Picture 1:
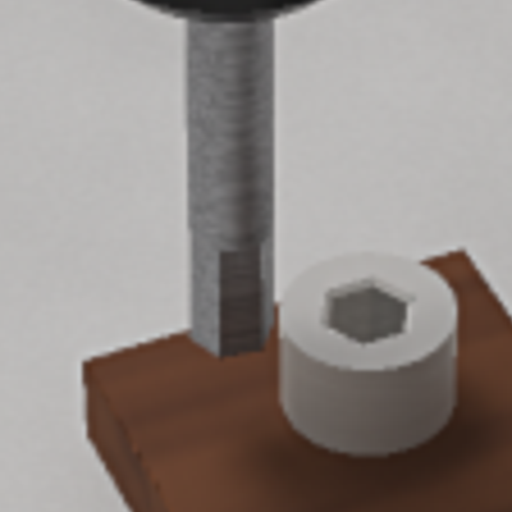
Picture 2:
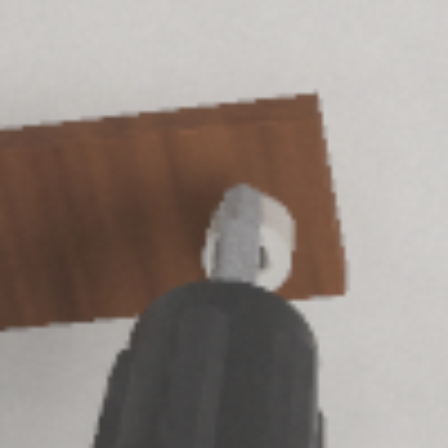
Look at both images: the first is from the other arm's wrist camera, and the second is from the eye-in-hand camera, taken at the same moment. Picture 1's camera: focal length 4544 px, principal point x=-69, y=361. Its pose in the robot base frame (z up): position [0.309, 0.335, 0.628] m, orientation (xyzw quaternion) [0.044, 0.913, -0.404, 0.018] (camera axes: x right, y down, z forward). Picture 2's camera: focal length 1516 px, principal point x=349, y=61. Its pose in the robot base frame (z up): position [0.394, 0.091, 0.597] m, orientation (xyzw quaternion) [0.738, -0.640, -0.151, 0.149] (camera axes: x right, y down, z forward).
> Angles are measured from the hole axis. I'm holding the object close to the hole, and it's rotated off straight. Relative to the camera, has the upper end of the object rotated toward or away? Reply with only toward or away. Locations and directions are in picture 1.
away
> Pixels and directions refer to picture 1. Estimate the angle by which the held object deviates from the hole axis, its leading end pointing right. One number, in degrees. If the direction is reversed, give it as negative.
-1
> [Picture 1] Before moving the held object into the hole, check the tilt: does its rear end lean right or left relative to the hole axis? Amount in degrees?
1° right
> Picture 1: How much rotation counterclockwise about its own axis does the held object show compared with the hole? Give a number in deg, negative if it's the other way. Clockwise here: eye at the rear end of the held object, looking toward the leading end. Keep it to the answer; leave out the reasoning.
-8
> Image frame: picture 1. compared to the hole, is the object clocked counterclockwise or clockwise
clockwise
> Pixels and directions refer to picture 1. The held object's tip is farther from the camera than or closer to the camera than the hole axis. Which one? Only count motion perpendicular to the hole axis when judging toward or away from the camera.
closer
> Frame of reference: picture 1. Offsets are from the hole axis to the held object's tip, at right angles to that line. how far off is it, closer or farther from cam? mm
closer, 3 mm
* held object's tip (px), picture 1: x=231, y=335
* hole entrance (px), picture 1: x=367, y=310
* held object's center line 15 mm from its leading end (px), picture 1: x=230, y=167
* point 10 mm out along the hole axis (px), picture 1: x=367, y=203
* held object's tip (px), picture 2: x=243, y=200
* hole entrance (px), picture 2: x=247, y=260
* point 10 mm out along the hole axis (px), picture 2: x=240, y=298
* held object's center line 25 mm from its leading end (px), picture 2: x=230, y=303
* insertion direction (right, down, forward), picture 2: [0.03, -0.41, 0.91]
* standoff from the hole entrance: 0 mm
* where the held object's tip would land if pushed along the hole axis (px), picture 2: x=244, y=199
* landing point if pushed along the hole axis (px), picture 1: x=231, y=337
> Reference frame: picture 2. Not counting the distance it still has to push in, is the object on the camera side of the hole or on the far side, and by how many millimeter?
On the camera side, 10 mm.
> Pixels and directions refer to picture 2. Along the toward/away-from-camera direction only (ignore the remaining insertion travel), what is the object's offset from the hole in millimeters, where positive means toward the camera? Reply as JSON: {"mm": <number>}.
{"mm": 10}
